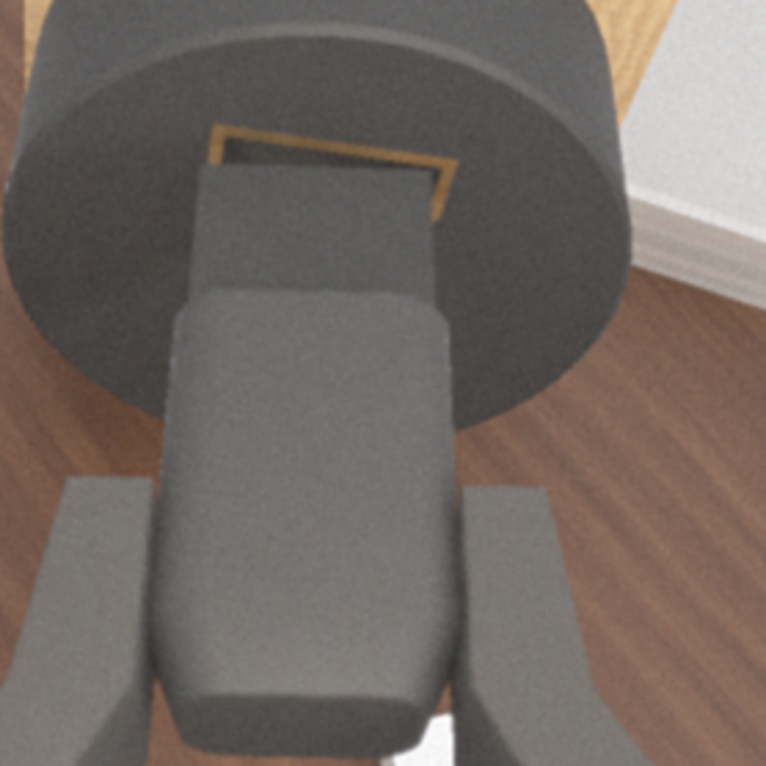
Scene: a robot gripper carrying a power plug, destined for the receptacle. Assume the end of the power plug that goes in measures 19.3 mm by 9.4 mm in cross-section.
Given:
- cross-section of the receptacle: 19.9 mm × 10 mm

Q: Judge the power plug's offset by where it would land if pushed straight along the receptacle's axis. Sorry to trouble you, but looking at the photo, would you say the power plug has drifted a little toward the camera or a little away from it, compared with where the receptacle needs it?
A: toward
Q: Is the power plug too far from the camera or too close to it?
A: Too close to the camera, by 5.3 mm.
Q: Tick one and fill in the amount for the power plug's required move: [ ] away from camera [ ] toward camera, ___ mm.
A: Away from camera, 5.3 mm
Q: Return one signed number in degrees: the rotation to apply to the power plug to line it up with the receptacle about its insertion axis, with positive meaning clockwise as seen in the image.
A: 8
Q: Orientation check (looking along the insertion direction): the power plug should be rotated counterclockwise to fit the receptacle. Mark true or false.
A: False
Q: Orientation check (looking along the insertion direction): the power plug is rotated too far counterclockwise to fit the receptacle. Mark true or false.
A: True
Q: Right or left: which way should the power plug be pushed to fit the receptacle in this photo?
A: It should be pushed to the right.
